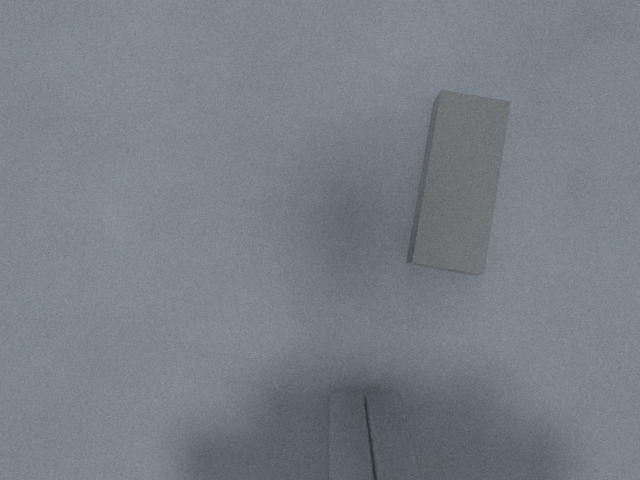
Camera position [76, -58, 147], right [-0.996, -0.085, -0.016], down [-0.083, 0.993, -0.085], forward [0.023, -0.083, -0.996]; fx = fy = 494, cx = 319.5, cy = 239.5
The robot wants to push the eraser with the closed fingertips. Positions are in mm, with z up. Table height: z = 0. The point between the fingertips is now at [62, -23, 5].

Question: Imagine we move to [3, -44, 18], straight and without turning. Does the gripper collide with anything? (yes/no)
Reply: no
